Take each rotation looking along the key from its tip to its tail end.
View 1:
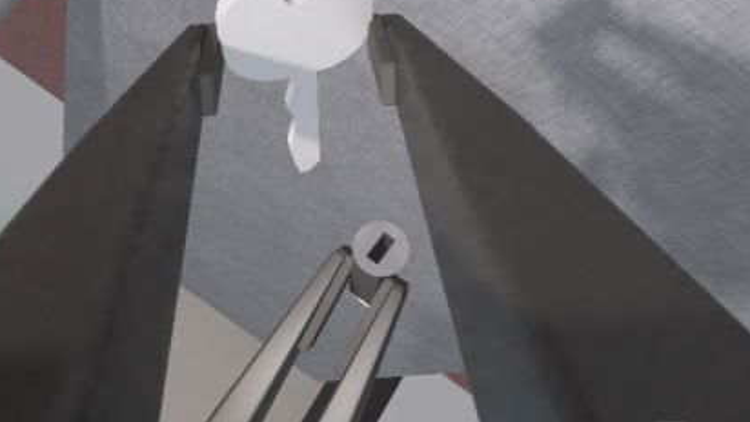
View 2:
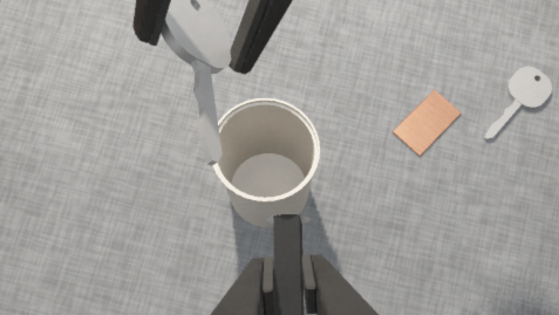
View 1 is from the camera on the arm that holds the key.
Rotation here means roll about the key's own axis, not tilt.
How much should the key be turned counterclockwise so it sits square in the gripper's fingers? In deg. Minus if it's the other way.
13

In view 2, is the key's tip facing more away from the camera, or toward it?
Toward
